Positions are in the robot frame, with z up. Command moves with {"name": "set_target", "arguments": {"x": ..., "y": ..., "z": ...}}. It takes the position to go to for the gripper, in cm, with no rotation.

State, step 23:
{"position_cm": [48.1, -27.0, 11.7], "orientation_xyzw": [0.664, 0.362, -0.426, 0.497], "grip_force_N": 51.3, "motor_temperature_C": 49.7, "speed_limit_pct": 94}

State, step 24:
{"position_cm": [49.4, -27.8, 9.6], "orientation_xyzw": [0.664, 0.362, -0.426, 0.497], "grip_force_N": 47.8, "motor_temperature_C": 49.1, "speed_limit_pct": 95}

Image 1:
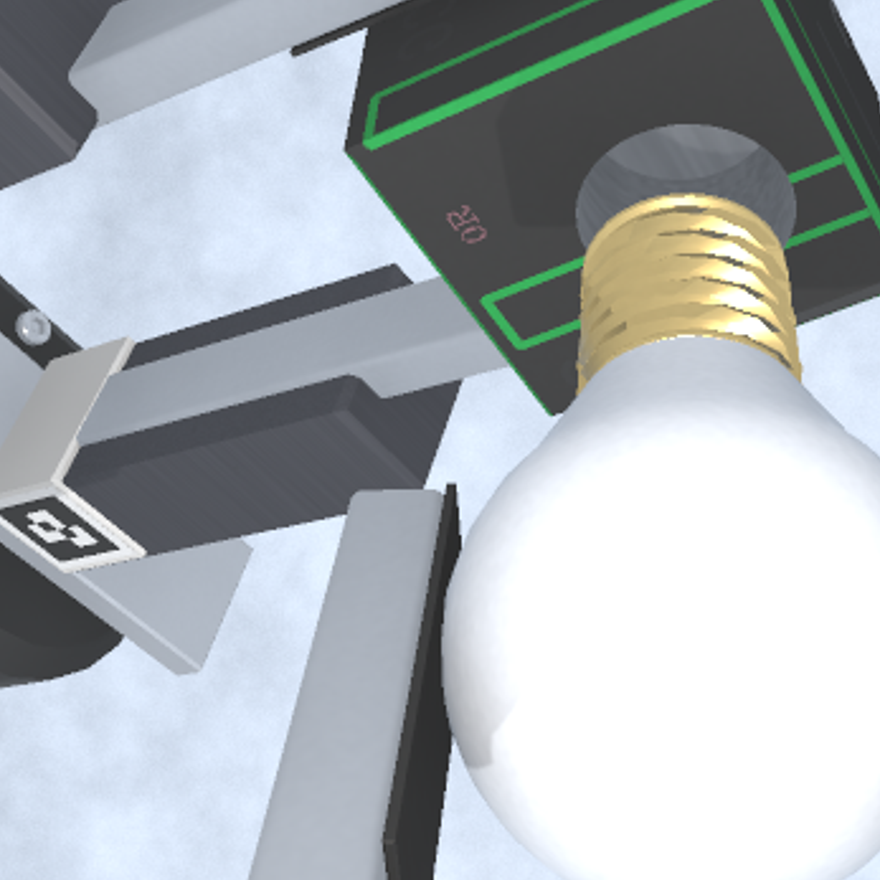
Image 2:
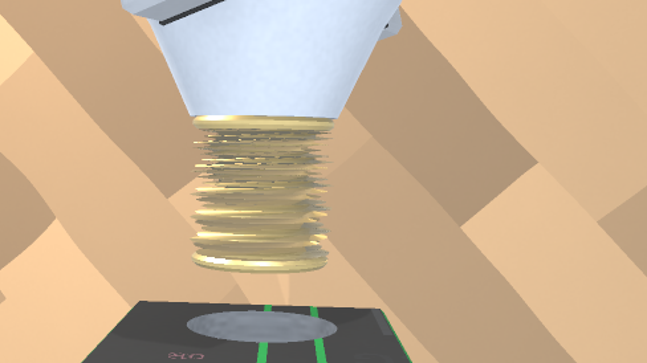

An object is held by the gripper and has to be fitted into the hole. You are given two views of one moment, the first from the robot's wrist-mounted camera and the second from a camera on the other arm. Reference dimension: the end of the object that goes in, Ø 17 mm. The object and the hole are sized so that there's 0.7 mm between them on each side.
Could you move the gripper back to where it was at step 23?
{"name": "set_target", "arguments": {"x": 48.1, "y": -27.0, "z": 11.7}}
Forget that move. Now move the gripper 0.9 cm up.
{"name": "set_target", "arguments": {"x": 49.4, "y": -27.8, "z": 10.5}}
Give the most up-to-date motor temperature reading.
49.1 C
